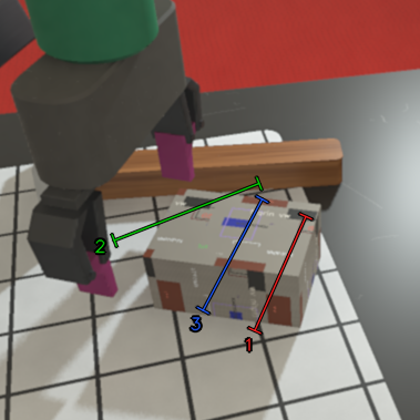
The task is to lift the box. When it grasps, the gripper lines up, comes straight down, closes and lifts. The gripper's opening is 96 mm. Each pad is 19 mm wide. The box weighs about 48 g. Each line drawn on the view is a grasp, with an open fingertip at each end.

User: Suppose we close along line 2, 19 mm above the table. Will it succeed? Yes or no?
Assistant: No
